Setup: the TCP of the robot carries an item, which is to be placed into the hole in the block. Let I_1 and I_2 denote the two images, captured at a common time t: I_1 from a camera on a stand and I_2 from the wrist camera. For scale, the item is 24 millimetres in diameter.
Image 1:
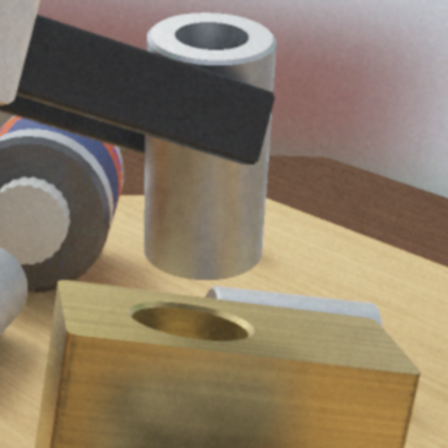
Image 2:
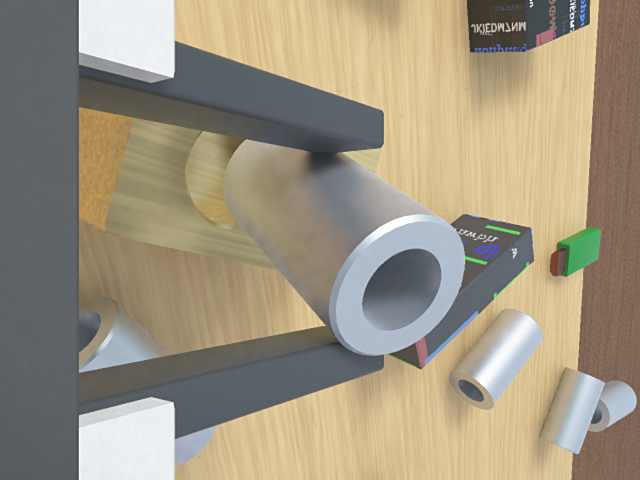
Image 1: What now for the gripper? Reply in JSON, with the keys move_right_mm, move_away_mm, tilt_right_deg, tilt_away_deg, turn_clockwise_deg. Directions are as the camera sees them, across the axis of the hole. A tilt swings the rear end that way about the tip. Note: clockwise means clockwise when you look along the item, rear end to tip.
{"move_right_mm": 0.0, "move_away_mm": -0.1, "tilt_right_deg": 6, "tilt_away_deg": 18, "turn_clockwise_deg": 0}
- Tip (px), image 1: (202, 249)
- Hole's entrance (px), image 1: (191, 320)
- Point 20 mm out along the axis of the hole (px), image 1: (207, 225)
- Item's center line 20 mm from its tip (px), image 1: (206, 160)
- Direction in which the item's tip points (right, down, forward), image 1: [-0.05, 0.83, 0.55]
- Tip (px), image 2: (278, 180)
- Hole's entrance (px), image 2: (236, 171)
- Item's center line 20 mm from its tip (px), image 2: (323, 220)
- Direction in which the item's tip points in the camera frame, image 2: [-0.45, -0.43, 0.78]
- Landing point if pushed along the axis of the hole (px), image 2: (236, 171)
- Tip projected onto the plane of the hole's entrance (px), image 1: (191, 320)
